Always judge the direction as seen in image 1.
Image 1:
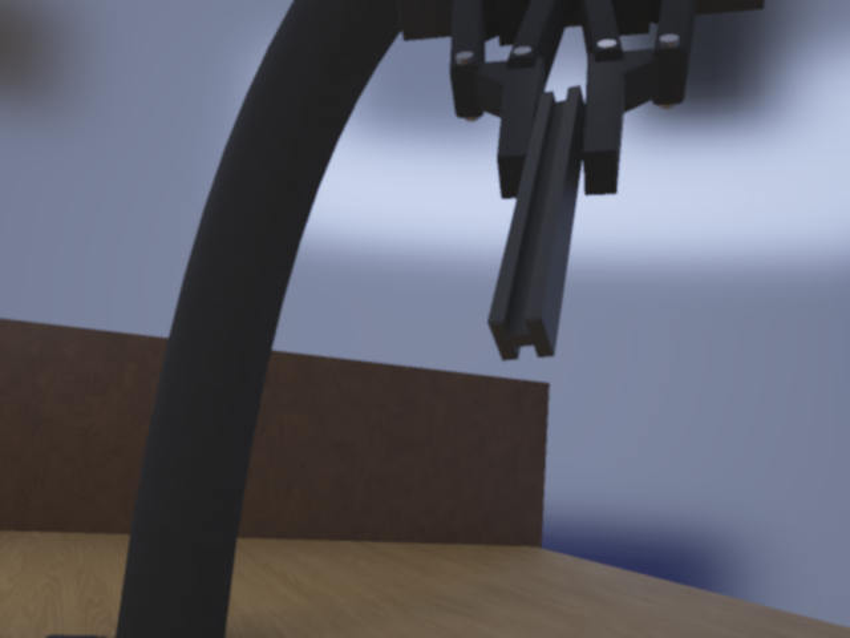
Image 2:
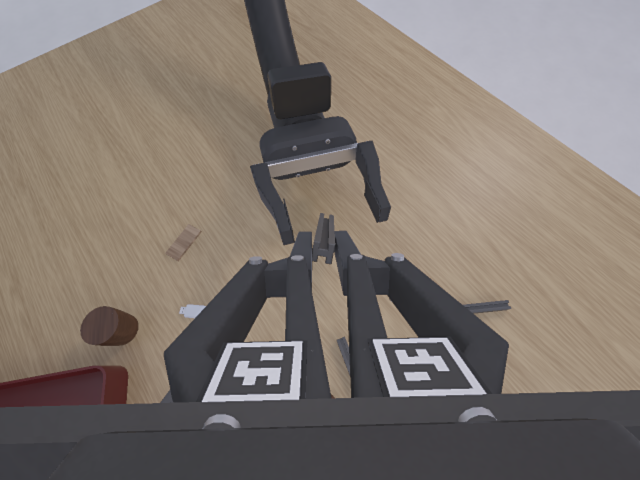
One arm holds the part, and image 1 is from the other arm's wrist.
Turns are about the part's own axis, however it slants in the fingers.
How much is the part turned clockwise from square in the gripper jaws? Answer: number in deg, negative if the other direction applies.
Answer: -10.2
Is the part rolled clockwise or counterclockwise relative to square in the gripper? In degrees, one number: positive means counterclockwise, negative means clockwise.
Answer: 10.2
